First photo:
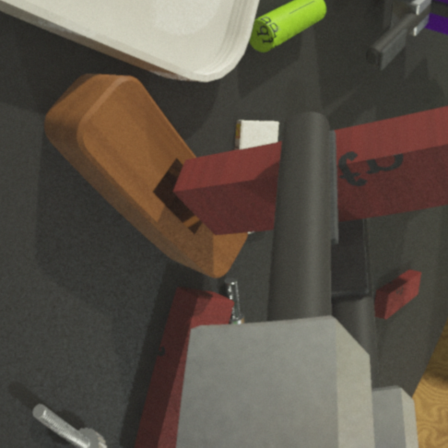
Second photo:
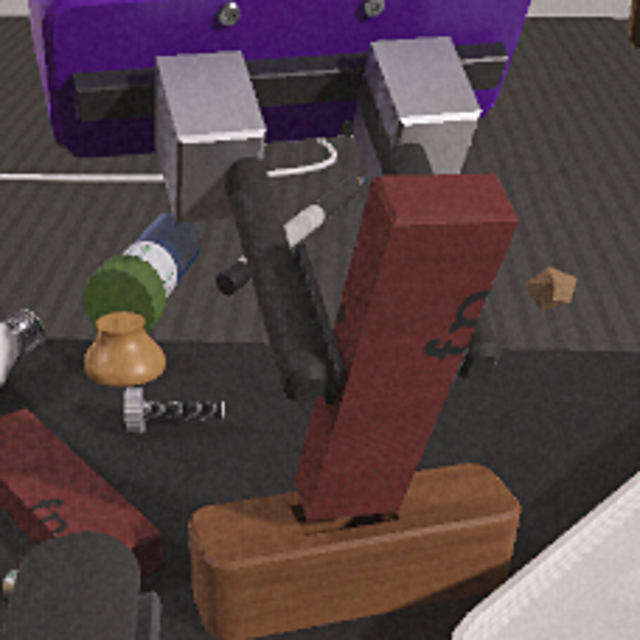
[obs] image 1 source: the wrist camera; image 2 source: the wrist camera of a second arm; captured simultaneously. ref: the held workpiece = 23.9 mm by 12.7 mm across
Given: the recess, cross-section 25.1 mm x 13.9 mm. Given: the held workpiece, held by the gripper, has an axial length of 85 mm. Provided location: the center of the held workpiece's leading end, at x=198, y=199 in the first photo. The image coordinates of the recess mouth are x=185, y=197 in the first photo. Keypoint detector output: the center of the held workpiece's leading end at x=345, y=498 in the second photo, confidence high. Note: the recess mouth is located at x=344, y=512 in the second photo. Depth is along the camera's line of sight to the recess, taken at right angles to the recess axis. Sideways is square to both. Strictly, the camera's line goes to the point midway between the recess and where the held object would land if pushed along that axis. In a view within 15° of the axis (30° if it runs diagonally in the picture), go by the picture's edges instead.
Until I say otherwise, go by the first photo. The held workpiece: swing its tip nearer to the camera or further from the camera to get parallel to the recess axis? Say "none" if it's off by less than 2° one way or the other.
Further
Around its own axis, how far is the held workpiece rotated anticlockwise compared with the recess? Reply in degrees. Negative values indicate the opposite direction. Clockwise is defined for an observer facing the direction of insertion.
-1
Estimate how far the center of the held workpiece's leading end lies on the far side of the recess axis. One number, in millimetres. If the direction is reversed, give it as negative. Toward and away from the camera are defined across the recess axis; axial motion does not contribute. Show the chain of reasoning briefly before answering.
The first photo: tip at x=198, y=199, recess at x=185, y=197
The second photo: tip at x=345, y=498, recess at x=344, y=512
Let g be the gap along the axis, d the offset away from the first photo's camera, and s the offset downward in the first photo
s ≈ -0.9 mm
In the first photo it looks 4.0 mm out along the axis: 0.69 g + 0.72 d = 4.0
In the second photo it looks 3.6 mm out along the axis: 0.83 g - 0.39 d + 0.4 s = 3.6
Solving: g = 5.1 mm, d = 0.7 mm
Final answer: 0.7
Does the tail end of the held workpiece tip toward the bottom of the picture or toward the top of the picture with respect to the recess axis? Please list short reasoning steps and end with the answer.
Tip at x=198, y=199
50 mm back along its center line: x=345, y=176
If it were straight, that would be at x=333, y=236
The difference has a component of 62.0 px toward the top of the picture
At about 3.72 px/mm, that's 62.0 / 3.72 = 16.7 mm
Its tail end leans asin(16.7 / 50) = 20° that way, so its tip points toward the bottom of the picture
Final answer: Up
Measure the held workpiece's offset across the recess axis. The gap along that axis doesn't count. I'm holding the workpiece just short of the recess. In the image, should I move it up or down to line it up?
down
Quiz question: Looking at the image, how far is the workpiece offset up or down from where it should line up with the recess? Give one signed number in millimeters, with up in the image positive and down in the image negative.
+0.9 mm
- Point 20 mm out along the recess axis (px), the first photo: x=229, y=211
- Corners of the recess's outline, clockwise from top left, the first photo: x=176, y=157, x=214, y=202, x=194, y=234, x=152, y=191
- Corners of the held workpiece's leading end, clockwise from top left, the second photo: x=298, y=485, x=381, y=477, x=393, y=511, x=308, y=520
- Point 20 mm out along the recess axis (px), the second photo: x=348, y=442
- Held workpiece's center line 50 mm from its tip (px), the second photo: x=396, y=346
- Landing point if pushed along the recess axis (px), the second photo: x=344, y=515
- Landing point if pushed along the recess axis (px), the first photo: x=187, y=195
